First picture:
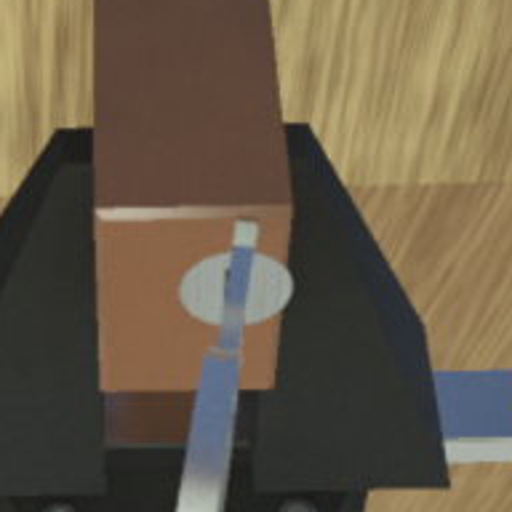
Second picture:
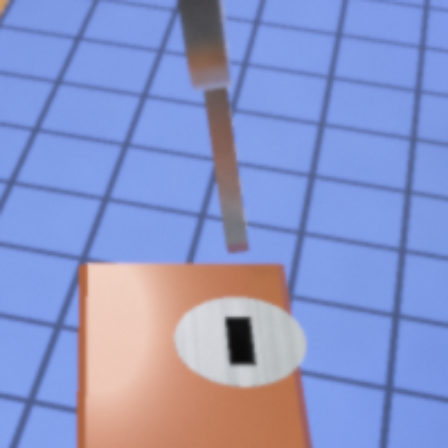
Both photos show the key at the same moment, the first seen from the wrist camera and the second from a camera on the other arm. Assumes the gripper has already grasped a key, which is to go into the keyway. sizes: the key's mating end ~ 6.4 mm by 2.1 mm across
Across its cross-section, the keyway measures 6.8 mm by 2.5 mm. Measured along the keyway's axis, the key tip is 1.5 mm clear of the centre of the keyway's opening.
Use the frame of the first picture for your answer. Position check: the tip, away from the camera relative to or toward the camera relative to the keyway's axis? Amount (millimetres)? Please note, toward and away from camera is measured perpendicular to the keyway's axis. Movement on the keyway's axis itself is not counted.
toward, 12.2 mm
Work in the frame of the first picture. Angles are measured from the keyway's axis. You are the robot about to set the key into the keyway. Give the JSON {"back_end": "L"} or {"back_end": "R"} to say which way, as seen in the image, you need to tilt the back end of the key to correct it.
{"back_end": "R"}
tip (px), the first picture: (248, 222)
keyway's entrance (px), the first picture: (235, 289)
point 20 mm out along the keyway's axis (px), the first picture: (247, 435)
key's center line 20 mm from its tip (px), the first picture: (224, 372)
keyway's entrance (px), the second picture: (240, 340)
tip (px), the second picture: (238, 246)
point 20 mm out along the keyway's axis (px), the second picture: (257, 166)
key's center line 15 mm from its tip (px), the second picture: (221, 122)
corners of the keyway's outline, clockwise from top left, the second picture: (224, 316), (250, 316), (256, 365), (229, 365)
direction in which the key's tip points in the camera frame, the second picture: [0.19, 0.71, 0.67]
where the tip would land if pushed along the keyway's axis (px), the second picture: (237, 258)
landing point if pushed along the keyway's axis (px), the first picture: (247, 211)
